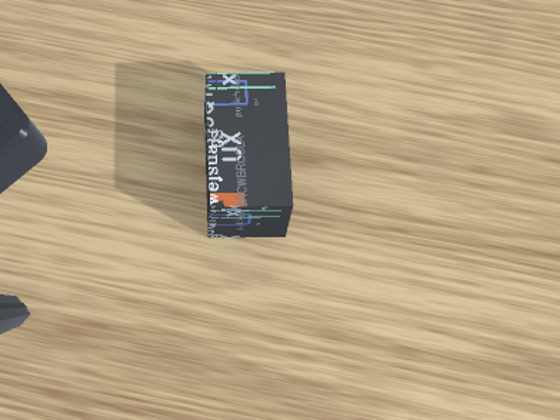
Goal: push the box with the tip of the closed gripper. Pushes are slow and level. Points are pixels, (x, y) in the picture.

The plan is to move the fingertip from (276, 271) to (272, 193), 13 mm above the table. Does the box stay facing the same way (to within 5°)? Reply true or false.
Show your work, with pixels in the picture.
In the picture, it goes mostly up.
The center of mass is at (246, 155). Projected to the push's height, it's at (245, 161).
The push's line passes right of the center of mass.
Pushing up, right of the center of mass, turns it counterclockwise.
Answer: false
